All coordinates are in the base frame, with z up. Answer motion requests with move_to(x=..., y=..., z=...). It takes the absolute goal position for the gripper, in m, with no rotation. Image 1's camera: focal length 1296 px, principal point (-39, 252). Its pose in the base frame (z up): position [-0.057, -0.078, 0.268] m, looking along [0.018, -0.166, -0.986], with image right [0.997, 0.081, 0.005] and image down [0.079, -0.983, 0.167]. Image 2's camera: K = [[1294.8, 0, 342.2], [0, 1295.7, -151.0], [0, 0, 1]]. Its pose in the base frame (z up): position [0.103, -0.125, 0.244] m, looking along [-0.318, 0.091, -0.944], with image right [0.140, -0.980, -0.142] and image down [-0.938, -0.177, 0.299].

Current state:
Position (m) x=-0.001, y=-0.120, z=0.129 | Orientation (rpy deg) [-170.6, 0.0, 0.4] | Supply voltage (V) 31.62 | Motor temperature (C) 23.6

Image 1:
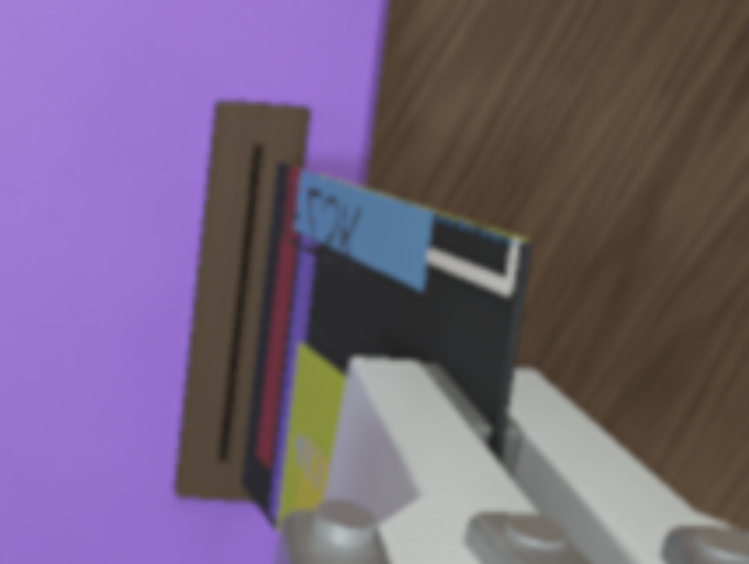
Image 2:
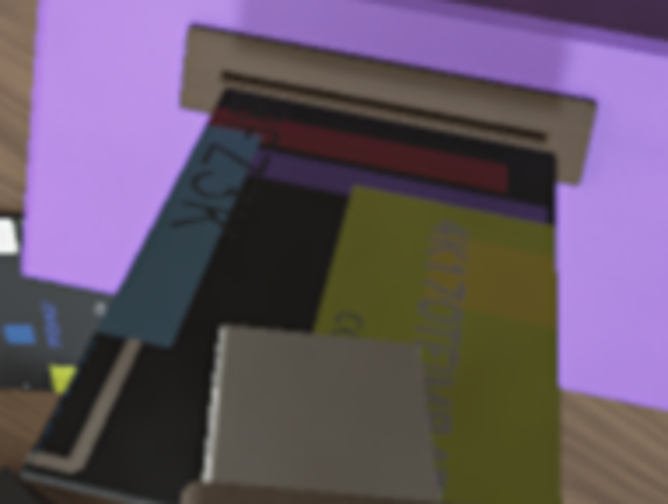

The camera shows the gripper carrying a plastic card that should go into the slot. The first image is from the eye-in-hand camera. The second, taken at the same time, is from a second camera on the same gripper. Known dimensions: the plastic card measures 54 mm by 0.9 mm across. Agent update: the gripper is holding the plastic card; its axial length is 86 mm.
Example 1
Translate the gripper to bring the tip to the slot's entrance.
move_to(x=-0.003, y=-0.119, z=0.122)

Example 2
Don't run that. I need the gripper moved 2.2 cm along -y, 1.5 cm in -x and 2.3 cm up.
move_to(x=-0.016, y=-0.142, z=0.152)
